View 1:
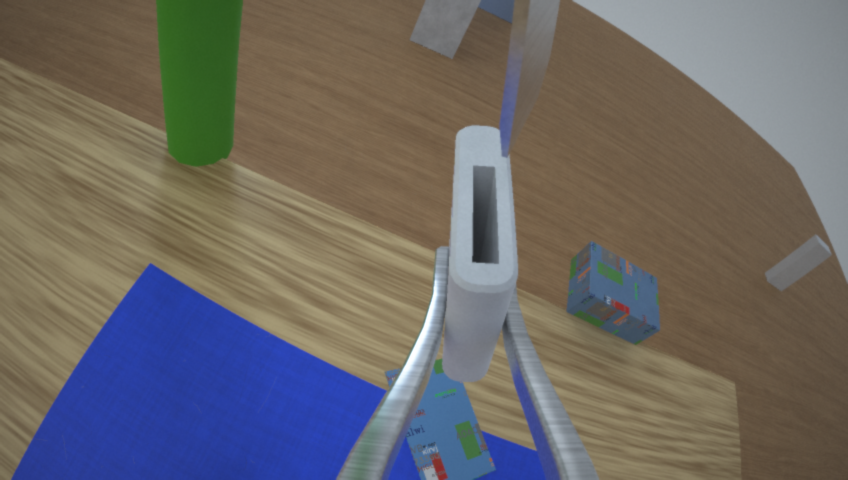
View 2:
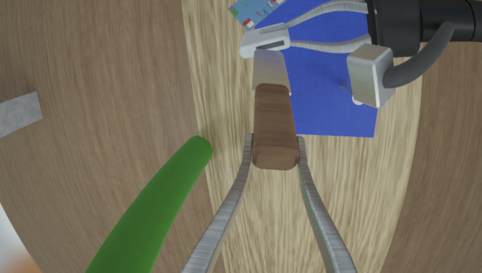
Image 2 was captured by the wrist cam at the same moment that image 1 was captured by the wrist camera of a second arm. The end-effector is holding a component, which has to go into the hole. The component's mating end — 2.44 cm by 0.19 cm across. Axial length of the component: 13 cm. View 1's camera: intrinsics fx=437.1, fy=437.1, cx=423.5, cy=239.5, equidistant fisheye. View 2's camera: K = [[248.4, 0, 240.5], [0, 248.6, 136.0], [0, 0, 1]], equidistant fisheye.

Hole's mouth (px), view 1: [485, 209]
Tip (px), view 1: [521, 124]
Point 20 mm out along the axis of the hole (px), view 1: [495, 134]
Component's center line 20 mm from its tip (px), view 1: [538, 22]
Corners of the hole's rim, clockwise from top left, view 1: [472, 165], [495, 166], [499, 264], [472, 262]
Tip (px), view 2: [268, 50]
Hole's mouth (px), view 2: [270, 45]
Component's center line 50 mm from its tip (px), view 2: [270, 76]
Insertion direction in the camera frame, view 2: [0.11, -0.66, 0.75]
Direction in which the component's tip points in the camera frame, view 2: [0.07, -0.65, 0.76]
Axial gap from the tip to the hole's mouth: 22.7 mm
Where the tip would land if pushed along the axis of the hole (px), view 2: [268, 41]
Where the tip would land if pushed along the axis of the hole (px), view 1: [505, 210]

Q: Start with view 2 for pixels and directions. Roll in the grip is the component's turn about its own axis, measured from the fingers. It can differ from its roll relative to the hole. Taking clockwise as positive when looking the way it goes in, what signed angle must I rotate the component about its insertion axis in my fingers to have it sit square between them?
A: -3°

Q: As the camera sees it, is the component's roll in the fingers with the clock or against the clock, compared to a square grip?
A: with the clock

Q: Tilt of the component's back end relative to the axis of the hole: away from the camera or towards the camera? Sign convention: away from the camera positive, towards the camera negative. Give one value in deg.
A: 0

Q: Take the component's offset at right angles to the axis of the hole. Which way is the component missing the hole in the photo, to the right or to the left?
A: It's missing it to the left.

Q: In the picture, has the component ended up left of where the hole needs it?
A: Yes

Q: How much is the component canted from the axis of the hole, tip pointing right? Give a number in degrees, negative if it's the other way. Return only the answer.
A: -2

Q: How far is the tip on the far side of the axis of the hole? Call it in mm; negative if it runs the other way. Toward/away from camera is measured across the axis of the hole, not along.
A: -4.1

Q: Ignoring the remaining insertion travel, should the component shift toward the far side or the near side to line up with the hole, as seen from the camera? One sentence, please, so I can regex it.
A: It should shift toward the far side.

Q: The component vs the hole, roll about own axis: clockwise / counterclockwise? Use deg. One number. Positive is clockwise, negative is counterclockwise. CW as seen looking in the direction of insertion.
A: +21

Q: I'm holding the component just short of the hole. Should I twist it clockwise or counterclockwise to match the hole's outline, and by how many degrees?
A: Counterclockwise, 21 degrees.
